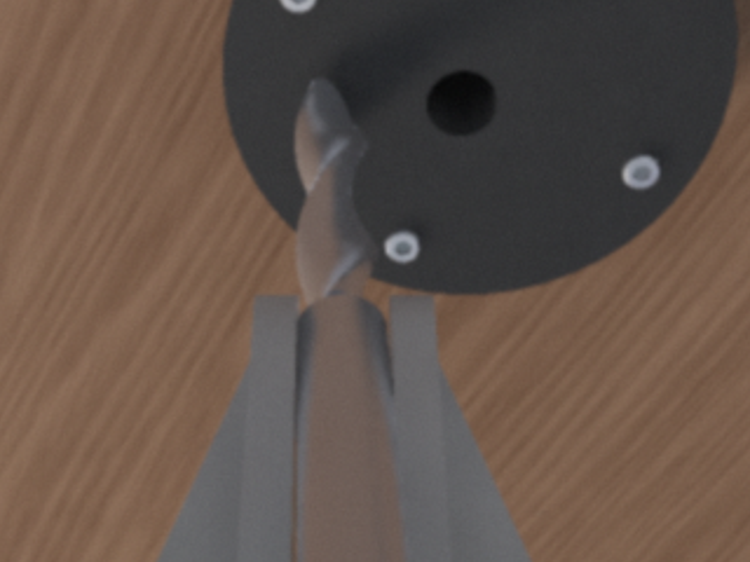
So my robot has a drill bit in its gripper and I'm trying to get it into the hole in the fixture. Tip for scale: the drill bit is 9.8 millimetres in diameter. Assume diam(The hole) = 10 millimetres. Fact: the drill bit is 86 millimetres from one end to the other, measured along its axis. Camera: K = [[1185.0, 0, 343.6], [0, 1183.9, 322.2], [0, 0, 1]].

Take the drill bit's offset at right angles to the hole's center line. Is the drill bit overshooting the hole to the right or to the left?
left
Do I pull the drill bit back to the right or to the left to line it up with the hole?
right
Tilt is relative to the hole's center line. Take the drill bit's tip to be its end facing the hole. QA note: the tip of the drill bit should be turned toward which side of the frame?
Right
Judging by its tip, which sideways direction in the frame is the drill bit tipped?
Left
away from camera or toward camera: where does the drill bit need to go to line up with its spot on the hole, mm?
away from camera, 1.4 mm
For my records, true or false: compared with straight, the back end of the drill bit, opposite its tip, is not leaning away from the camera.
False
